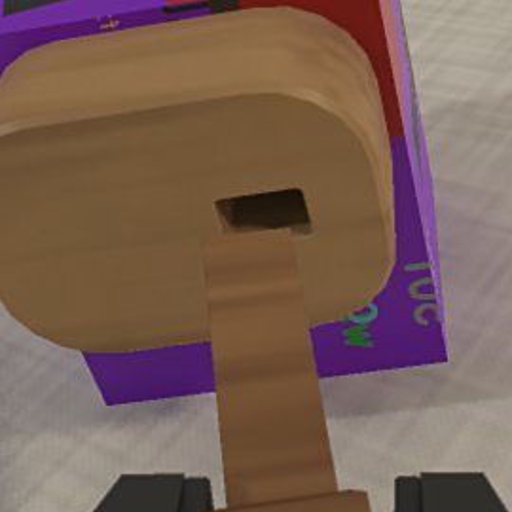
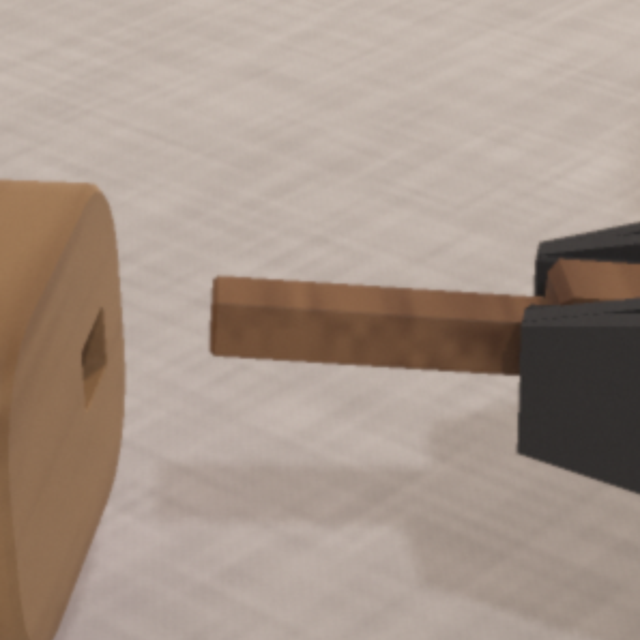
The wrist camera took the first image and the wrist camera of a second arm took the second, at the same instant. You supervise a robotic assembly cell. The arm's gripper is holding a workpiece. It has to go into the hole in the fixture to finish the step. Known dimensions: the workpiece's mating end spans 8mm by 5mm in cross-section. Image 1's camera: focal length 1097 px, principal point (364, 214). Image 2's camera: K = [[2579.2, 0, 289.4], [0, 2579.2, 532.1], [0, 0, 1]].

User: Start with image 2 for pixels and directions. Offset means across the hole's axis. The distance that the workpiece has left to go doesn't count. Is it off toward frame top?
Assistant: Yes
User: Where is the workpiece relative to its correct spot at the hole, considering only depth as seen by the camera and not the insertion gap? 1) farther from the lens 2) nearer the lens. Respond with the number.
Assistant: 2
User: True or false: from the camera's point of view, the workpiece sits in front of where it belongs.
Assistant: True
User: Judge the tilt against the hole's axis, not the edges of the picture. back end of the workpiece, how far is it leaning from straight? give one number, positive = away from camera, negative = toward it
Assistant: +11°
